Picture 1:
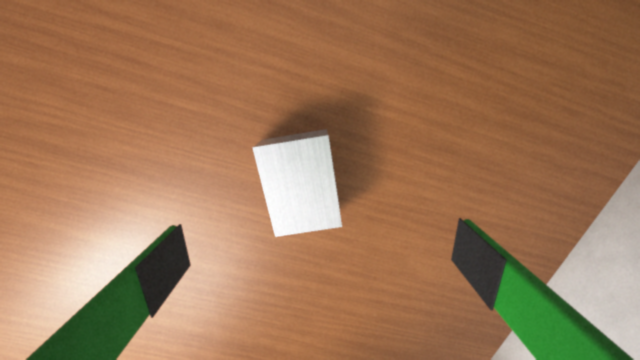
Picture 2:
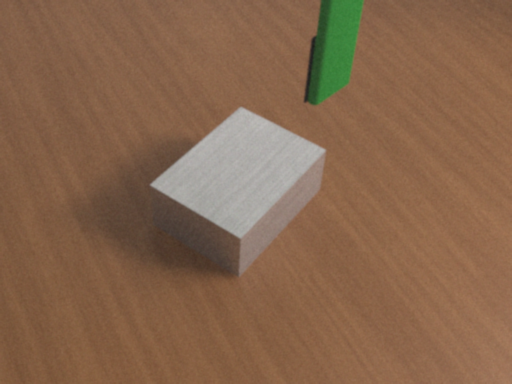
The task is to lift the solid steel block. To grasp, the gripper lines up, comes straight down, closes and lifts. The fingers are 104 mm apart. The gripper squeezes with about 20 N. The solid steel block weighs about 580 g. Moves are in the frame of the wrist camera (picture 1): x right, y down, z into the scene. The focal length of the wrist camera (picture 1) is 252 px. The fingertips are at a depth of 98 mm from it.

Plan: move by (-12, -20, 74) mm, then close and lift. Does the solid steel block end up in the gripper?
Yes

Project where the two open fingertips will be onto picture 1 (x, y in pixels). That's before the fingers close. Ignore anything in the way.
(226, 186) and (378, 183)
